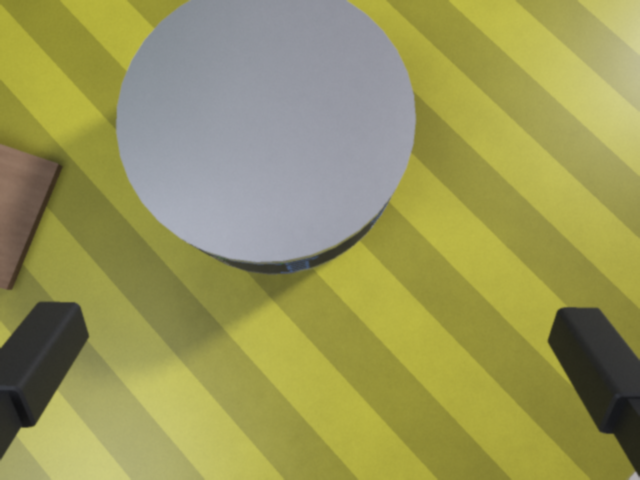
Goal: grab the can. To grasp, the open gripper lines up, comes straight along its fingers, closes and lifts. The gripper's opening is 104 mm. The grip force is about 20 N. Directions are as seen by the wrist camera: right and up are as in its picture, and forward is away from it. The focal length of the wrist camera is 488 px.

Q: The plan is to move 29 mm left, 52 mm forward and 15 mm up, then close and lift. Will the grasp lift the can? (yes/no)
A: no

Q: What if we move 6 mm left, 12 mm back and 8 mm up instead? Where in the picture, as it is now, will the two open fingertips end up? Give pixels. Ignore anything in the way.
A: (27, 289) and (549, 294)
